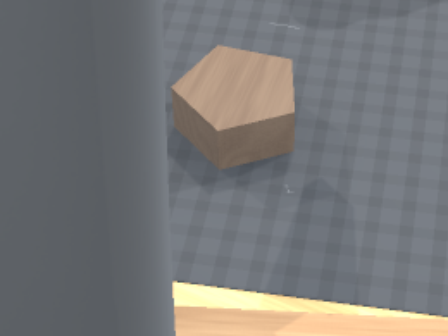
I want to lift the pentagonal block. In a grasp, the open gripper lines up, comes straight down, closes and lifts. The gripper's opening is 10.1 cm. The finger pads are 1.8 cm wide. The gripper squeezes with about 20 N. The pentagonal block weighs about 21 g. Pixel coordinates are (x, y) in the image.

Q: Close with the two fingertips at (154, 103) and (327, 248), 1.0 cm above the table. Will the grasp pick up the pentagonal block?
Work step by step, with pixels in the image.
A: Way in: clear.
The fingers overlap it by 1.1 cm from their tips.
They only catch its edge, so the first finger pushes it aside.
Answer: No
